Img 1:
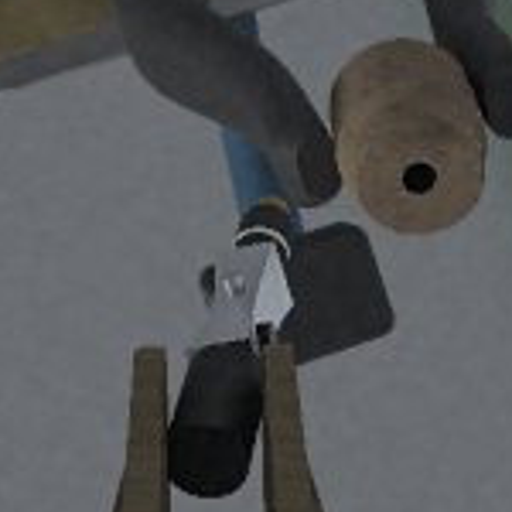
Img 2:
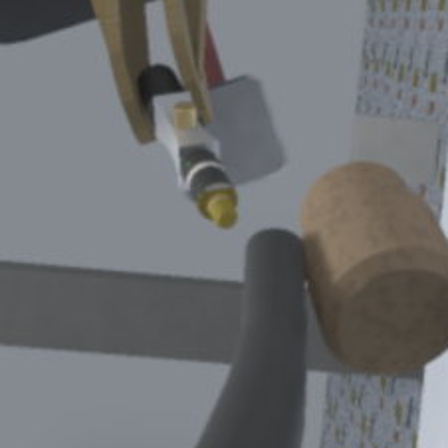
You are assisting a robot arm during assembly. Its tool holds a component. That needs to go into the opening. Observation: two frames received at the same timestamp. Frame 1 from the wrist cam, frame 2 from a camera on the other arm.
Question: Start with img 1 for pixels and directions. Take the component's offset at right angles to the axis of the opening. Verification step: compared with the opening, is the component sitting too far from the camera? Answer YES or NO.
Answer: NO

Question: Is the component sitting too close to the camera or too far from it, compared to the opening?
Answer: Too close

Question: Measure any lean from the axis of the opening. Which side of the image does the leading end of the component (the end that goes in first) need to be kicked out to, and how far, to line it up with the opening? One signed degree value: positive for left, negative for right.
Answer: 9°

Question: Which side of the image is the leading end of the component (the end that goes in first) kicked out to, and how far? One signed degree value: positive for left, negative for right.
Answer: -9°
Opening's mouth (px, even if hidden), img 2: [355, 209]
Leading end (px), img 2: [227, 220]
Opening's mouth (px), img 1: [419, 178]
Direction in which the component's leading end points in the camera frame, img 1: [0.14, -0.47, 0.87]
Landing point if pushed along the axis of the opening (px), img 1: [270, 177]
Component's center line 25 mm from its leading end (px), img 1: [245, 311]
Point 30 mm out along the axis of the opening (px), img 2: [314, 111]
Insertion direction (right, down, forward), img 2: [0.16, 0.40, -0.90]
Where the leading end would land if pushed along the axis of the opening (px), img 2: [233, 252]
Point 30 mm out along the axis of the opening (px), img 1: [451, 299]
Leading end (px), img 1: [273, 206]
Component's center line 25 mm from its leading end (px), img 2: [189, 146]

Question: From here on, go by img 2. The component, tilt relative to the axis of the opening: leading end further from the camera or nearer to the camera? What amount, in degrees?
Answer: 0°
